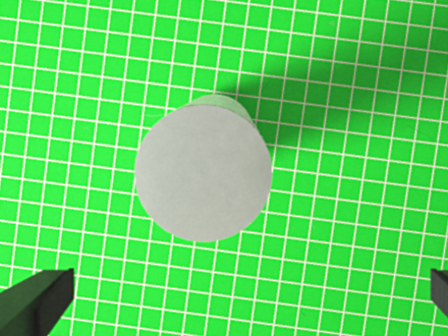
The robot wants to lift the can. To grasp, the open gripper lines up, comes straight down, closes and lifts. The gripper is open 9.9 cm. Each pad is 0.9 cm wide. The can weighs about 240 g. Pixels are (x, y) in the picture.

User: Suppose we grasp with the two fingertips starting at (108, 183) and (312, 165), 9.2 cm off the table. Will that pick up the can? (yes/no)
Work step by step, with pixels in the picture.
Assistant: Way in: clear.
The fingers overlap it by 4.2 cm from their tips.
Width at the pads: 5.1 cm
Once gripped, the pads press on it about 15° from head-on.
Weight: about 240 g
Center of mass: (210, 146), 1.0 cm horizontally from the middle of where it's gripped
The pads can hold that.
Answer: yes
